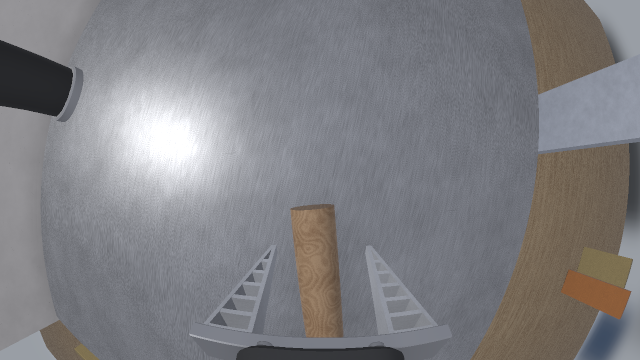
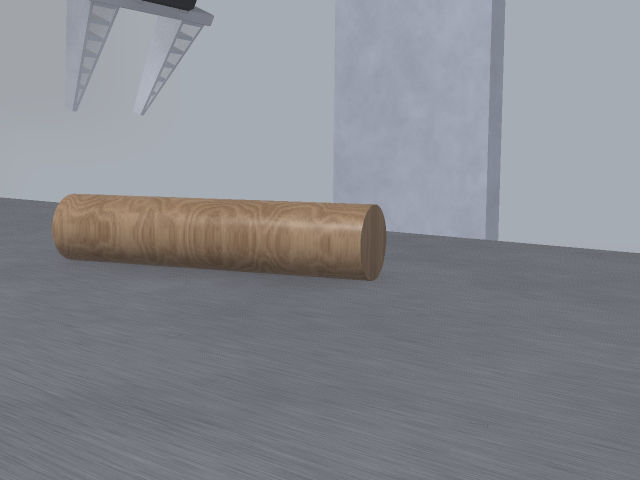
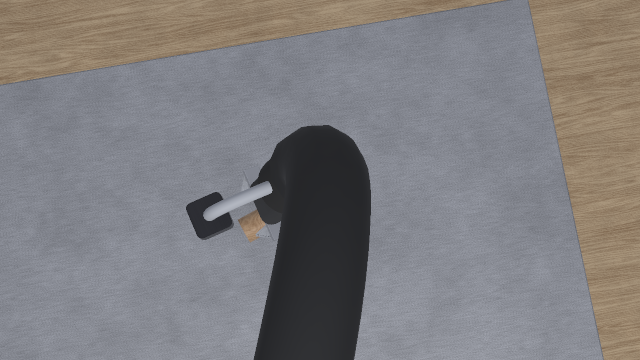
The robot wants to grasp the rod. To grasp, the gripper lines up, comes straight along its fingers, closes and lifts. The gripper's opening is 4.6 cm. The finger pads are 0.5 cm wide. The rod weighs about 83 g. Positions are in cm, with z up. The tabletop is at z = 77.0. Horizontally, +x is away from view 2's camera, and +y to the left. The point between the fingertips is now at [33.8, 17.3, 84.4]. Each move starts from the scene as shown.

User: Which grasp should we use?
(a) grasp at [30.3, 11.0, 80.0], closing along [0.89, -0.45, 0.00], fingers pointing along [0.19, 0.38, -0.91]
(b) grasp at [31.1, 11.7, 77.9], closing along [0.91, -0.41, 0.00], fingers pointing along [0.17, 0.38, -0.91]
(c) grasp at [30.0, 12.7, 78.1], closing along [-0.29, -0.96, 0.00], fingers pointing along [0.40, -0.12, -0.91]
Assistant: (b)

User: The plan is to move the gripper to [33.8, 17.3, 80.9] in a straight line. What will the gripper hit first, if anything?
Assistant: Nothing

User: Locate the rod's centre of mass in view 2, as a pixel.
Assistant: [212, 234]

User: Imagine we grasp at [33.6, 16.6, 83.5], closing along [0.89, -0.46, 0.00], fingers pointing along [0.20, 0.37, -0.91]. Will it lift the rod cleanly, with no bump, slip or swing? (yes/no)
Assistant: no

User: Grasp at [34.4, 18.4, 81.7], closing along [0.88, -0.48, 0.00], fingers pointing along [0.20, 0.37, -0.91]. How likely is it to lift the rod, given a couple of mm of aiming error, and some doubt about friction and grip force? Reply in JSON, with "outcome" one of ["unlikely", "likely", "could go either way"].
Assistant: {"outcome": "unlikely"}

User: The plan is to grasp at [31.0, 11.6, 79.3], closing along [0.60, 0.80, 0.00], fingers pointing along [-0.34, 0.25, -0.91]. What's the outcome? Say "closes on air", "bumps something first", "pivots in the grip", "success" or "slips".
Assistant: bumps something first

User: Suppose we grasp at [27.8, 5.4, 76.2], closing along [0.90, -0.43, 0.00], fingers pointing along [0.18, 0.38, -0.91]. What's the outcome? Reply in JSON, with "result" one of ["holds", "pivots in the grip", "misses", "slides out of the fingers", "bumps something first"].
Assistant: {"result": "bumps something first"}
